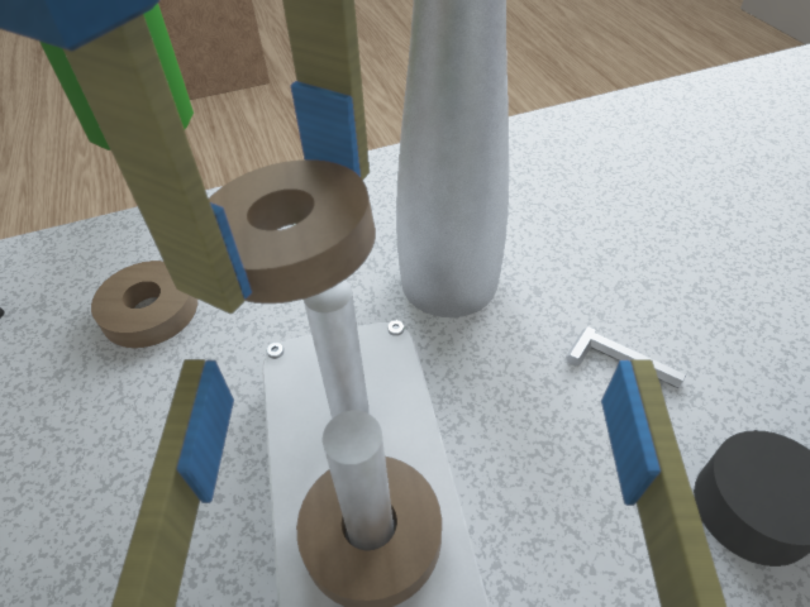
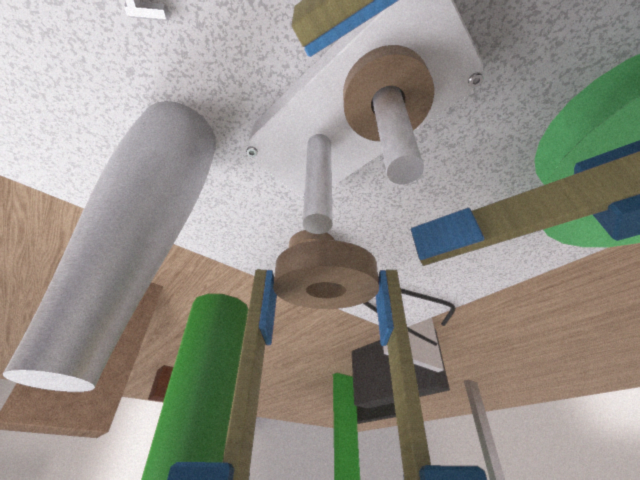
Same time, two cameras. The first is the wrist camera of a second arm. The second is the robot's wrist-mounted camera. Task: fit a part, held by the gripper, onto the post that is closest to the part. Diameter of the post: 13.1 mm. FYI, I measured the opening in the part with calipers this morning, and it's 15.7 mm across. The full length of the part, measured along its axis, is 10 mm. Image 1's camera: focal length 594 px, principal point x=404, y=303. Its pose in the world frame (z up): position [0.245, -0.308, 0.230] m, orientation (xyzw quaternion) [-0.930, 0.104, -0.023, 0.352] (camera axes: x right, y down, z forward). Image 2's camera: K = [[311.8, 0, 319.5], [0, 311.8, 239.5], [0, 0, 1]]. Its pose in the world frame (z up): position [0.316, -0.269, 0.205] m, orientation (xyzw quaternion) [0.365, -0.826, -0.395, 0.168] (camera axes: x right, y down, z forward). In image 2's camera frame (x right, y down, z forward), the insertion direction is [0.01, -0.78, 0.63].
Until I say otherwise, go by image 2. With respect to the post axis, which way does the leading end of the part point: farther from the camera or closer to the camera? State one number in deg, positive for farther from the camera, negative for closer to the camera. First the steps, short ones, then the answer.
If it were straight, the part would be seen about 56° from end-on
It's seen about 62° from end-on
Its tail end leans 62 - 56 = 6° farther from the camera, so its leading end points closer to the camera
Answer: -6

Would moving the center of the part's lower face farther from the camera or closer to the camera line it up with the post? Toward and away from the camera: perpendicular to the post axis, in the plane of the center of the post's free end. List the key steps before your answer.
Image 2: leading end at x=326, y=266, post at x=317, y=224
Image 1: leading end at x=292, y=244, post at x=327, y=294
Let g be the gap along the axis, d the offset away from image 2's camera, and s the offset to the right in image 2
s ≈ 3.7 mm
In image 2 it looks 17.0 mm out along the axis: 0.74 g + 0.67 d - 0.01 s = 17.0
In image 1 it looks -5.9 mm across the axis (right is positive): -0.73 d - 0.69 s = -5.9
Solving: g = 18.9 mm, d = 4.6 mm
Answer: Closer

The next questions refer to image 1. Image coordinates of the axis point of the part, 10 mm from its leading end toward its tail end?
x=281, y=210

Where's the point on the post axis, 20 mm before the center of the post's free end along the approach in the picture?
x=316, y=237

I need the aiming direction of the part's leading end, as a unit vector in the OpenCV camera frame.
[0.13, 0.70, 0.70]

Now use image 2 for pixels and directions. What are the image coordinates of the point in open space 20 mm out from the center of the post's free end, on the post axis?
x=316, y=262

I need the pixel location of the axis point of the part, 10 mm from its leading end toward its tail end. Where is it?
x=326, y=289

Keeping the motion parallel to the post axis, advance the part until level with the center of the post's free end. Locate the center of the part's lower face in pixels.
x=326, y=231

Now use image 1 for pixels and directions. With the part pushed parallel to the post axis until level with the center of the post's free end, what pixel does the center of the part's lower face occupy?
x=305, y=297

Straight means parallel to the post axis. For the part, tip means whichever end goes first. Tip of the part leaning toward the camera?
Yes

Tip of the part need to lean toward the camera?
No

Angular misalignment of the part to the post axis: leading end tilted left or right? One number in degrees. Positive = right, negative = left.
4

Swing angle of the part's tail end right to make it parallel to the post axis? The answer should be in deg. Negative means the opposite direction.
4
